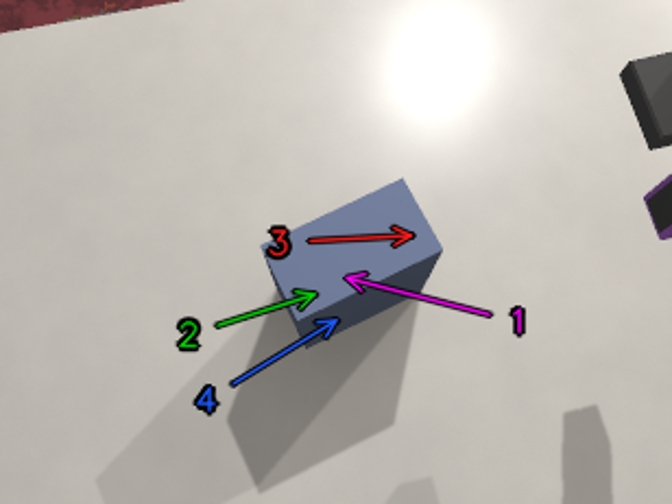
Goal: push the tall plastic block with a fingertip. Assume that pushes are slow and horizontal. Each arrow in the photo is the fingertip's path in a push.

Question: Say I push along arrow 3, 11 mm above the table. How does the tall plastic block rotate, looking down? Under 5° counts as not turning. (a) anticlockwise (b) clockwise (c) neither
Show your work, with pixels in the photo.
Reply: The push goes from (309, 240) to (411, 235).
In the photo, it goes mostly right.
The center of mass is at (349, 271). Projected to the push's height, it's at (348, 285).
The push's line passes above the center of mass.
Pushing right, above the center of mass, turns it clockwise.
Answer: b
